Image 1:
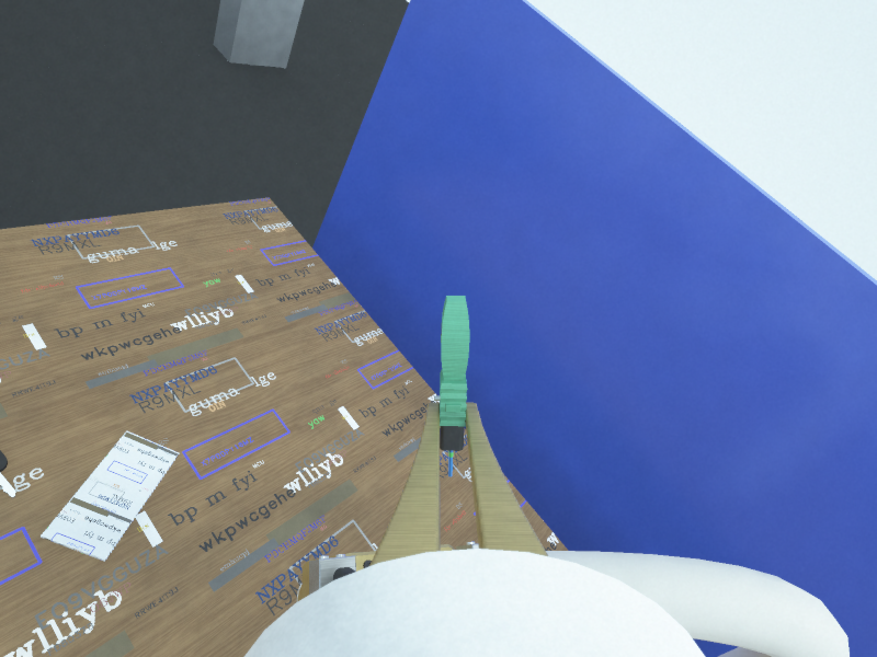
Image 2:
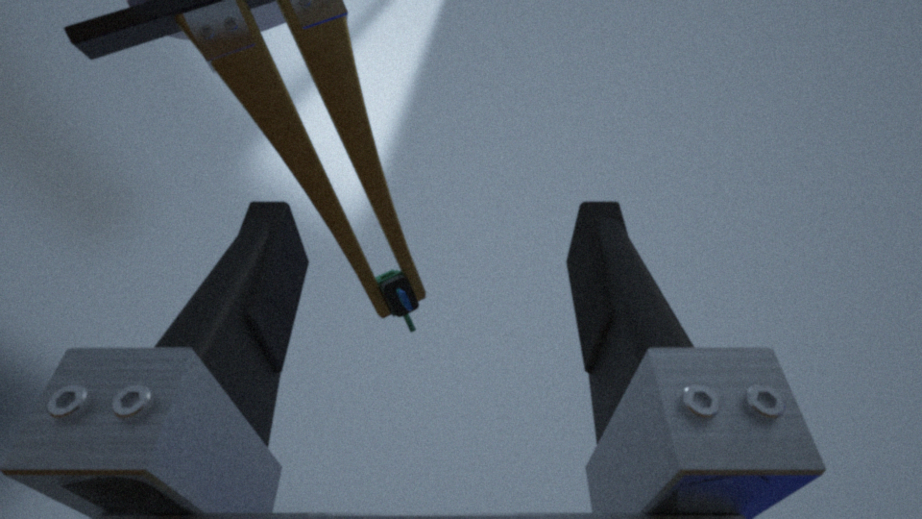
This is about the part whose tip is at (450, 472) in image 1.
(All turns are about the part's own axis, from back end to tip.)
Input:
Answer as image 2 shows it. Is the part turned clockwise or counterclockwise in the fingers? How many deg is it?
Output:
0.0°
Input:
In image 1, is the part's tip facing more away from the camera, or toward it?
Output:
away
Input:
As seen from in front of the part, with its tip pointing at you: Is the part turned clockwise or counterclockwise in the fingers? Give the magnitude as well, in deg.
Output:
0.0°
